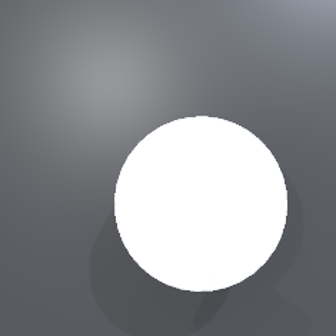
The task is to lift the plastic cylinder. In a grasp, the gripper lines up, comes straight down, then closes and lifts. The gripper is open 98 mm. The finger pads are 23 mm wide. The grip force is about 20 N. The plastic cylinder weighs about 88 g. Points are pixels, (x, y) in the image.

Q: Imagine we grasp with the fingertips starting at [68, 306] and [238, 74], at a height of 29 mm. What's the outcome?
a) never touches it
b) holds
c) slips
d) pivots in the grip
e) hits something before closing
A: b
